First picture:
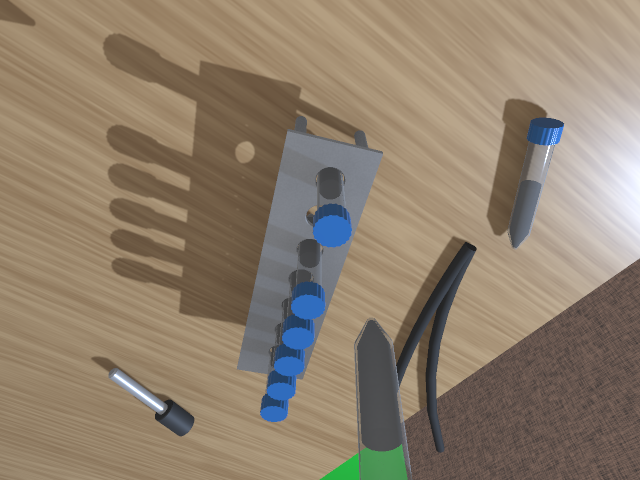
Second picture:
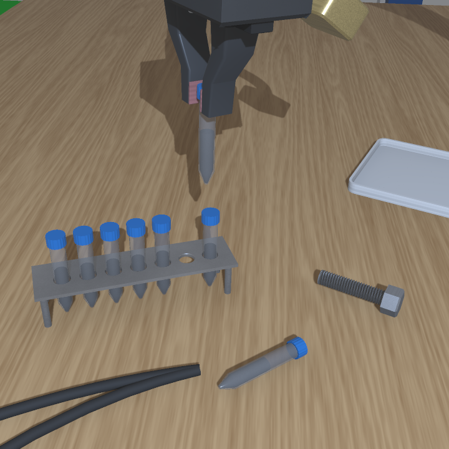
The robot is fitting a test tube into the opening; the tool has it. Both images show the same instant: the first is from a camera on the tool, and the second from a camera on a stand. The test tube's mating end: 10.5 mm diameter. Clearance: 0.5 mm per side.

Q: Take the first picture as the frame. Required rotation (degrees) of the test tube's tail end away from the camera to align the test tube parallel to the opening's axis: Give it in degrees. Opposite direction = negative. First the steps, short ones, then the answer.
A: Tip at (371, 320)
30 mm back along its center line: (379, 413)
If it were straight, that would be at (384, 415)
The difference has a component of 2.4 px closer to the camera
At about 2.55 px/mm, that's 2.4 / 2.55 = 0.9 mm
Its tail end leans asin(0.9 / 30) = 2° that way, so its tip points farther from the camera
=> 2
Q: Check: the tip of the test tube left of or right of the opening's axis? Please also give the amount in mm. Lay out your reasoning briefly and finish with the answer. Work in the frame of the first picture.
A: Tip at (371, 320), opening at (319, 217)
Gap along the axis ≈ 67.5 mm
Pushed straight in, it lands at (355, 202)
Its miss has a component of 36.8 px right
Scale that way ≈ 2.38 px/mm
Offset = 36.8 / 2.38 = 15.5 mm
=> right, 15.5 mm
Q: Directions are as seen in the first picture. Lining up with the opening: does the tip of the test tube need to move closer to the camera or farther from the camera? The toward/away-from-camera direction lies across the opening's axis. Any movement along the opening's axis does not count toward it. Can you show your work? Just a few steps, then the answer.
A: The first picture: tip at (371, 320), opening at (319, 217)
The second picture: tip at (206, 183), opening at (186, 258)
Let g be the gap along the axis, d the offset away from the first picture's camera, and s the offset to the right in the first picture
s ≈ 15.5 mm
In the first picture it looks 29.6 mm out along the axis: 0.53 g + 0.85 d - 0.07 s = 29.6
In the second picture it looks 48.8 mm out along the axis: 0.81 g - 0.32 d - 0.49 s = 48.8
Solving: g = 67.3 mm, d = -5.9 mm
=> farther
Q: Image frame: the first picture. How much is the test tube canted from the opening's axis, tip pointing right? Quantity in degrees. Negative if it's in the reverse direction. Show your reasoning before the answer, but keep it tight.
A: Tip at (371, 320)
30 mm back along its center line: (379, 413)
If it were straight, that would be at (384, 415)
The difference has a component of 4.4 px left
At about 4.38 px/mm, that's 4.4 / 4.38 = 1.0 mm
Its tail end leans asin(1.0 / 30) = 2° that way, so its tip points right
=> 2
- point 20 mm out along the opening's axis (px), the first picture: (319, 244)
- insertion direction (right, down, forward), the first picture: [0.00, -0.57, 0.82]
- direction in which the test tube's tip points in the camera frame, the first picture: [0.04, -0.55, 0.83]
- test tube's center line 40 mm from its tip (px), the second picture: (207, 126)
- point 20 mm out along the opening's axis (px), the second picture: (186, 235)
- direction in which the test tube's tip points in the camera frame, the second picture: [-0.03, 0.86, 0.51]
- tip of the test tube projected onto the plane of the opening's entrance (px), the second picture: (205, 266)
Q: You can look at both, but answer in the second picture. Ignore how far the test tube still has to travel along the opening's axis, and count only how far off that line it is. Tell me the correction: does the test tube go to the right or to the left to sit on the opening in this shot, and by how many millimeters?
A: To the left, 13.6 millimeters
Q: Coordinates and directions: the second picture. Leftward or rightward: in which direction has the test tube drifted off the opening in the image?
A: Rightward
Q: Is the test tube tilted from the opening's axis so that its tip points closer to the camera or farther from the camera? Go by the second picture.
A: closer
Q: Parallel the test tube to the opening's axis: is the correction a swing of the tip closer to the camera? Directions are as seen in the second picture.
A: no
